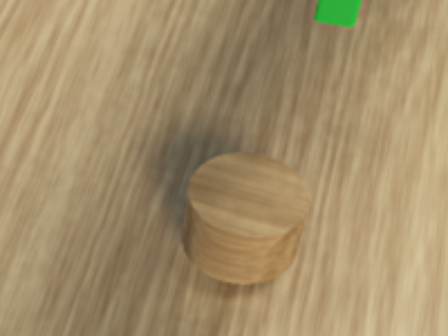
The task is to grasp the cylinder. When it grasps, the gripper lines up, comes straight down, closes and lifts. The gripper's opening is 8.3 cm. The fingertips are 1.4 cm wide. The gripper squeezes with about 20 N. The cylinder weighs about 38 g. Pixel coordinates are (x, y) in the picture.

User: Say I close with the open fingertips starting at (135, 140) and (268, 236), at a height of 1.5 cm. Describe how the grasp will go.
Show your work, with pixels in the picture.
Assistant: Way in: a finger hits the cylinder at (298, 224).
Answer: A finger hits the cylinder on the way in.
